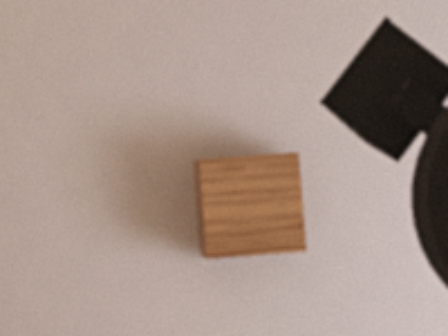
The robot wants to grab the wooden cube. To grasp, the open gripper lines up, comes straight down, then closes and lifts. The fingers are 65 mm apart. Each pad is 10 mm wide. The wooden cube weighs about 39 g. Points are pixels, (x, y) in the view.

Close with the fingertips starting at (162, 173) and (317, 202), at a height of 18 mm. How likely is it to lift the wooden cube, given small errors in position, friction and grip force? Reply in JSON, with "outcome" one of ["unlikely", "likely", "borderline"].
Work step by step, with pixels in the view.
Way in: clear.
The fingers overlap it by 22 mm from their tips.
Width at the pads: 43 mm
Once gripped, the pads press on it about 15° from head-on.
Weight: about 39 g
Center of mass: (248, 205), 7 mm horizontally from the middle of where it's gripped
The pads can hold that.
Answer: {"outcome": "likely"}
